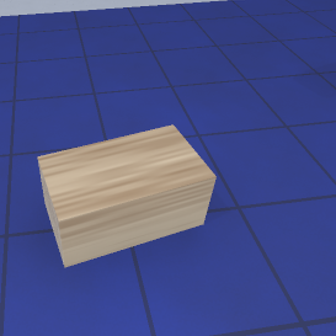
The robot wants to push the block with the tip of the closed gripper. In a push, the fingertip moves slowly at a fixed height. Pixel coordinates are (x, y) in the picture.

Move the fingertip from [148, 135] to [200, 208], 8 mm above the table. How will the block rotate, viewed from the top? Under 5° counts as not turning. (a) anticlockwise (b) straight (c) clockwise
c
